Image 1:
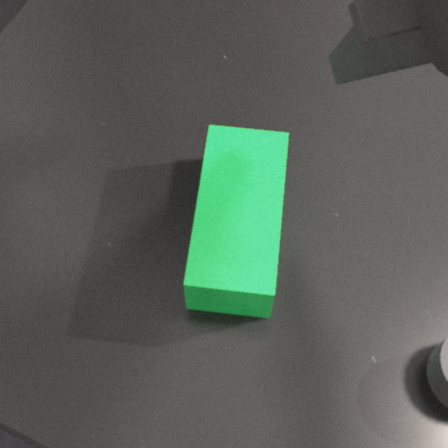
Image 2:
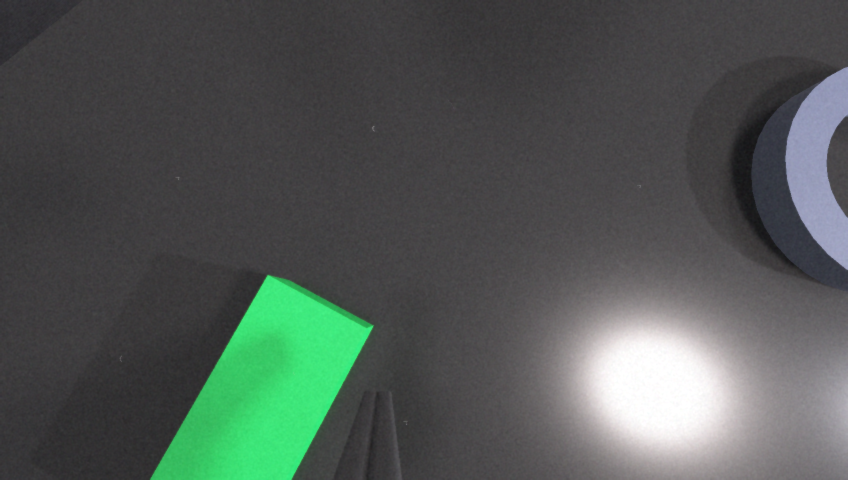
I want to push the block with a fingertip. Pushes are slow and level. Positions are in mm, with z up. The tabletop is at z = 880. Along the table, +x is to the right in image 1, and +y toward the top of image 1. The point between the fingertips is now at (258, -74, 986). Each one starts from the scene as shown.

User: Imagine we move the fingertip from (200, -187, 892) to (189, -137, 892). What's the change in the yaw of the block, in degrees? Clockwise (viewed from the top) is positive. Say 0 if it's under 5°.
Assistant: 15

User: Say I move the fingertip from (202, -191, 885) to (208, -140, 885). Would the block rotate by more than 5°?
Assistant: No

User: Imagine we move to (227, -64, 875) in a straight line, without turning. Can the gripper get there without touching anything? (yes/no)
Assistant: no

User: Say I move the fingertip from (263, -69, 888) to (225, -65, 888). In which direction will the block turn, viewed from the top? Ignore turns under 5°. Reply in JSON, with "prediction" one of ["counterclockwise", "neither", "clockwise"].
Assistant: {"prediction": "counterclockwise"}

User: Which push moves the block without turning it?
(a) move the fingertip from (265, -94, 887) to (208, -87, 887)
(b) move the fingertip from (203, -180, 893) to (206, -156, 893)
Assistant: (b)

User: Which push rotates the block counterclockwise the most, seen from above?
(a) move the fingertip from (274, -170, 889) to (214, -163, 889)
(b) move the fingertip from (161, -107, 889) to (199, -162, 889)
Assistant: (b)

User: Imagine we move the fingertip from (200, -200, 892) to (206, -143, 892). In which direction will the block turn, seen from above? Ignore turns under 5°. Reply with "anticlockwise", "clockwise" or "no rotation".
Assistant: no rotation

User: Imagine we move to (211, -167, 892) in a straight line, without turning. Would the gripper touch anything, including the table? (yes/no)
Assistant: yes

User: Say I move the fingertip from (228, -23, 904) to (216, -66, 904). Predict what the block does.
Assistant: It slides along with almost no turn.
